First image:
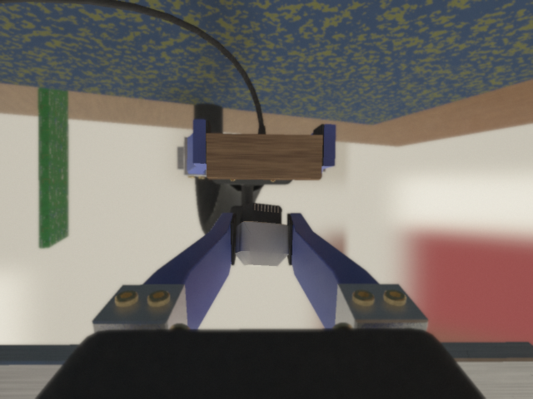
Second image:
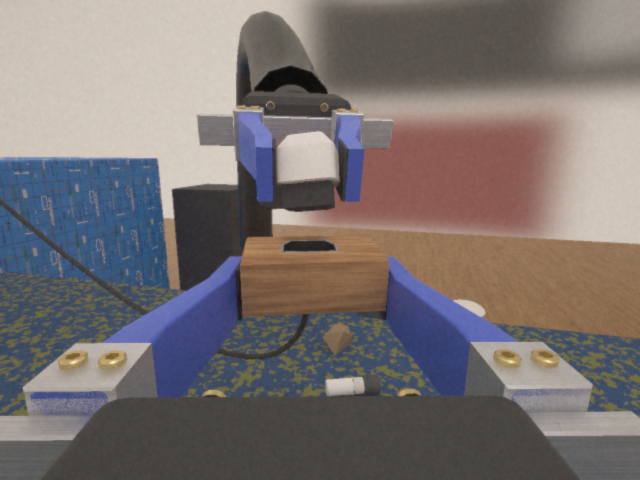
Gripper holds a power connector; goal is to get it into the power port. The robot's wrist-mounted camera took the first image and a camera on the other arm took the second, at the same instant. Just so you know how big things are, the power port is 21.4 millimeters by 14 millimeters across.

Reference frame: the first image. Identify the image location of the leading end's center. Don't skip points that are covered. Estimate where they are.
(262, 206)
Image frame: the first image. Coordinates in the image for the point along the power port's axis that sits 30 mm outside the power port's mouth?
(260, 233)
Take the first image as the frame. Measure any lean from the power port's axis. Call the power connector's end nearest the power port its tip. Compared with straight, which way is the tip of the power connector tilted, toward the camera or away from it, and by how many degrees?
Away from the camera, 21°
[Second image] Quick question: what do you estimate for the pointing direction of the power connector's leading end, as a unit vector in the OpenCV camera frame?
[0.05, 1.00, -0.06]
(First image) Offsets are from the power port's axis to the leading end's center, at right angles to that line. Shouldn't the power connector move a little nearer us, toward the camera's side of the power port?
No
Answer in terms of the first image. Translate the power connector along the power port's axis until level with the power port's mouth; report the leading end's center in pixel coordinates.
(263, 179)
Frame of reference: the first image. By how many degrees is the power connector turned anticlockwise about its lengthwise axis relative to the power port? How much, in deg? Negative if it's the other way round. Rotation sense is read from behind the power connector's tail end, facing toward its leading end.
-16
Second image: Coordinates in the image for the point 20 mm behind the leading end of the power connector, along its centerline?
(308, 162)
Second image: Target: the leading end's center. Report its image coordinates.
(310, 208)
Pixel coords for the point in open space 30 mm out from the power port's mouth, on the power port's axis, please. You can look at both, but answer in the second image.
(309, 173)
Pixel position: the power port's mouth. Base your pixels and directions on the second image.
(308, 245)
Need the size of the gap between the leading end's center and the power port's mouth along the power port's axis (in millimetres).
15
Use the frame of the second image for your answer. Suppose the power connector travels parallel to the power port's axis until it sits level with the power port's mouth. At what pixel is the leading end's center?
(310, 242)
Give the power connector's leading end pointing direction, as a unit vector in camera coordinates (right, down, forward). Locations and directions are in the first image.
[0.03, -0.96, 0.27]
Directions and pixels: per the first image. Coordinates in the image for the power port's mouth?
(261, 178)
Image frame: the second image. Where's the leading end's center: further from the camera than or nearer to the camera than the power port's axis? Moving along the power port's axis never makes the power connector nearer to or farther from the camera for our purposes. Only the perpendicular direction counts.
further
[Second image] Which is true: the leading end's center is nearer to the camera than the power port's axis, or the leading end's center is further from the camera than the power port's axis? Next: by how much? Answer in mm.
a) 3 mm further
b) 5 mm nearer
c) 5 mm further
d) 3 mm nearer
c
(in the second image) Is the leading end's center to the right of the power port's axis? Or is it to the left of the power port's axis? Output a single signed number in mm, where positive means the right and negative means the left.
1
